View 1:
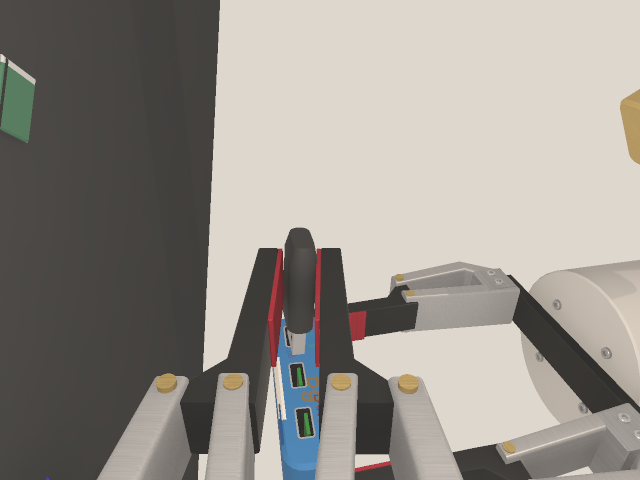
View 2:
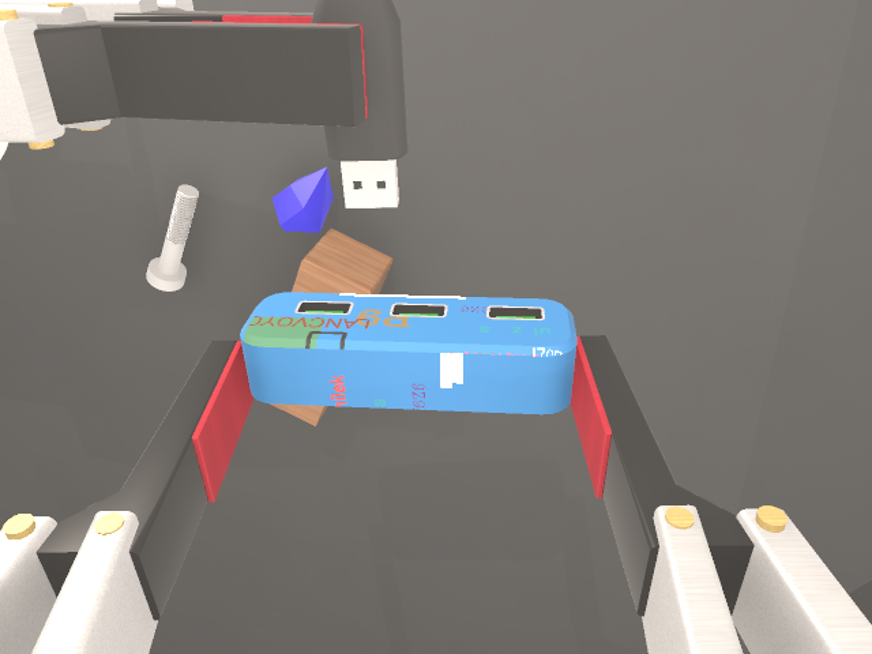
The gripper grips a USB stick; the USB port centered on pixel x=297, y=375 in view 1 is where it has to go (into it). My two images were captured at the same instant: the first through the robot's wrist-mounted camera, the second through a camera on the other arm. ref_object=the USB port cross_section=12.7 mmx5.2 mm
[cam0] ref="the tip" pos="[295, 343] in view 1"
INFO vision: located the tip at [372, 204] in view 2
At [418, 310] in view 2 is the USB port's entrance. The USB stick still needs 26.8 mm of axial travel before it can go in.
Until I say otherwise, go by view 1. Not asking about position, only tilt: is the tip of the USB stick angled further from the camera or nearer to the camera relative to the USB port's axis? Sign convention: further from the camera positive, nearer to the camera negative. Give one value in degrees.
0

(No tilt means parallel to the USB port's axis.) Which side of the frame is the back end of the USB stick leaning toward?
Right

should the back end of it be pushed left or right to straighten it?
left

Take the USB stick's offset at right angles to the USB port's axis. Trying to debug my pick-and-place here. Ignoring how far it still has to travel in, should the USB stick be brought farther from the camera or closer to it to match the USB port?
Farther

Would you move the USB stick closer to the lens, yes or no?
No

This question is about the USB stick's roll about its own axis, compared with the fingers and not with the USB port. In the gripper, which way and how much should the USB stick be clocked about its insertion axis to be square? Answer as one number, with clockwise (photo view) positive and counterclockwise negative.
12°

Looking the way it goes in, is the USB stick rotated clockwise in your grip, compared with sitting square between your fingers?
No

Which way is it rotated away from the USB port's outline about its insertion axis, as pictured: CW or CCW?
CCW

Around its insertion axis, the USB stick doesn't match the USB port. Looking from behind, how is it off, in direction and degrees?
Counter-clockwise by 3°

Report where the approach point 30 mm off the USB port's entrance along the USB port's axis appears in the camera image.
[296, 318]

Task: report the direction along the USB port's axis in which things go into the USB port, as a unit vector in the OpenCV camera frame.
[-0.01, 0.86, 0.52]

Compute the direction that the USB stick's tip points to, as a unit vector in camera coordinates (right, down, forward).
[-0.07, 0.85, 0.52]

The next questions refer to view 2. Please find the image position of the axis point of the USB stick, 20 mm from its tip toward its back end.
[364, 117]

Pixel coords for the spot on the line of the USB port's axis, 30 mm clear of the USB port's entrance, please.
[414, 194]

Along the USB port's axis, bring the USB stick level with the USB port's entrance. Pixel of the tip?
[379, 306]

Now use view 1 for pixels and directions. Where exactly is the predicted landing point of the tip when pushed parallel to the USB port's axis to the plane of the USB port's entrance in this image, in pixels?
[296, 394]

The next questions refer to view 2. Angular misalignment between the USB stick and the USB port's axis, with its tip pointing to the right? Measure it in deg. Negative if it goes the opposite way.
+1
